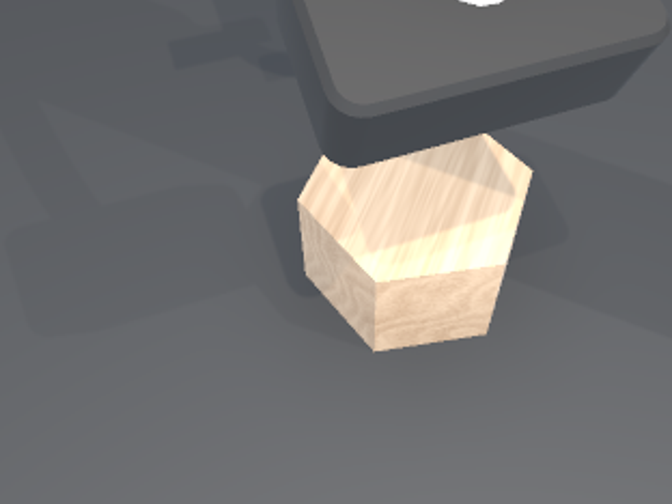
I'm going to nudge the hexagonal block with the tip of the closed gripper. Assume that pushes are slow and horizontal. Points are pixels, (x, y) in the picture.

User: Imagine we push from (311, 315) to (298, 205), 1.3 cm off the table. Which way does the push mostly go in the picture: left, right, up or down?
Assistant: up

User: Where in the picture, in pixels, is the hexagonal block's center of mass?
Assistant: (414, 224)

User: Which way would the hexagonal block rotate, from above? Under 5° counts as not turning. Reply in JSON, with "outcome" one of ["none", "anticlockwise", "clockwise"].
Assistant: {"outcome": "clockwise"}
